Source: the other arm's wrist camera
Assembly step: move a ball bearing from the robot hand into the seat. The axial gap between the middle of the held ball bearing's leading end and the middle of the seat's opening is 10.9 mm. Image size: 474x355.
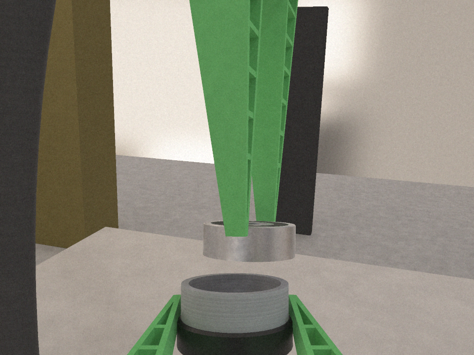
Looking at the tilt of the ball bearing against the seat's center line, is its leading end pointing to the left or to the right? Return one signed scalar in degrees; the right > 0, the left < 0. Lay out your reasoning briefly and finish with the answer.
Leading end at (248, 254)
10 mm back along its center line: (249, 228)
If it were straight, that would be at (248, 228)
The difference has a component of 0.5 px to the right
At about 2.62 px/mm, that's 0.5 / 2.62 = 0.2 mm
Its back end leans asin(0.2 / 10) = 1° that way, so its leading end points to the left
=> -1
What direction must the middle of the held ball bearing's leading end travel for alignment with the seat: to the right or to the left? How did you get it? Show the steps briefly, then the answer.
Leading end at (248, 254), seat at (234, 282)
Gap along the axis ≈ 10.9 mm
Pushed straight in, it lands at (248, 283)
Its miss has a component of 14.1 px to the right
Scale that way ≈ 2.62 px/mm
Offset = 14.1 / 2.62 = 5.4 mm
=> Left
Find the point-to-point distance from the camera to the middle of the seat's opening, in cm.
17.1 cm
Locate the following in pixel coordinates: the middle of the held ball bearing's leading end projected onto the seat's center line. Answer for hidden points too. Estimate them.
(234, 254)
